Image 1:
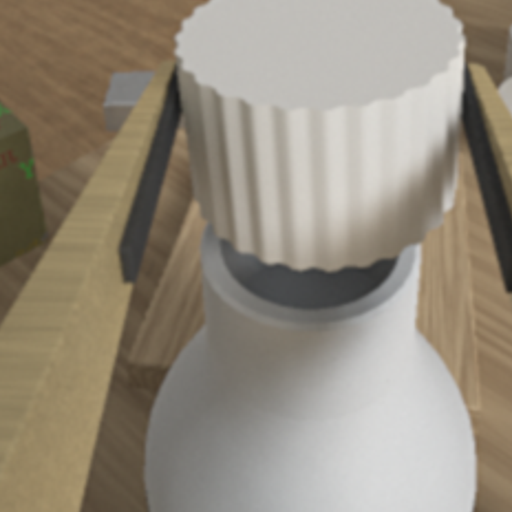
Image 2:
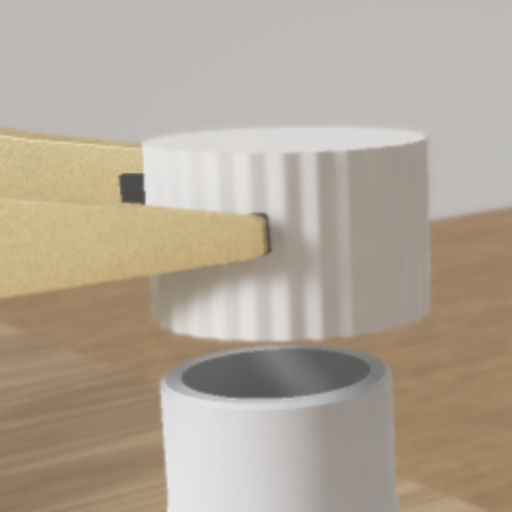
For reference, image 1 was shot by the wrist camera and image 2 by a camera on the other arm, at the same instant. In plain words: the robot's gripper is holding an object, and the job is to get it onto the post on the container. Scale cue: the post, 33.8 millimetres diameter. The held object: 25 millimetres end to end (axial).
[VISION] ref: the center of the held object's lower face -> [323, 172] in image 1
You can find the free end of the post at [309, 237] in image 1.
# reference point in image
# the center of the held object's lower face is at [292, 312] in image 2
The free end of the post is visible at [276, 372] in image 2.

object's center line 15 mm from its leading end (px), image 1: [320, 88]
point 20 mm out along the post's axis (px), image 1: [310, 129]
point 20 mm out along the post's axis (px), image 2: [269, 237]
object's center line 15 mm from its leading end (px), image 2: [288, 207]
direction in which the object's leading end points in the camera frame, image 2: [0.02, 0.97, 0.24]
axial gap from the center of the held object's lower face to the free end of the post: 10 mm
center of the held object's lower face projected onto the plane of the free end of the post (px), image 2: [295, 377]
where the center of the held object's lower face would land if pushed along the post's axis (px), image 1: [323, 221]

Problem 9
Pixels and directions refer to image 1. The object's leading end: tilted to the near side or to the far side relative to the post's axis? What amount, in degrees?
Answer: 0°

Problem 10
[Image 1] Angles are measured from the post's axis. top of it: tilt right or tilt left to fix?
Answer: right

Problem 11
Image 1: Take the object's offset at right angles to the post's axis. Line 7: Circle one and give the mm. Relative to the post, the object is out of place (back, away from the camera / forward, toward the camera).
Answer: Back, away from the camera, 4 mm

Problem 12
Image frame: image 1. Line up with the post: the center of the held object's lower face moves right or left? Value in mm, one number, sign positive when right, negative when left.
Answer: -2

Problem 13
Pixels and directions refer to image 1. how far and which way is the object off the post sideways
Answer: 2 mm right
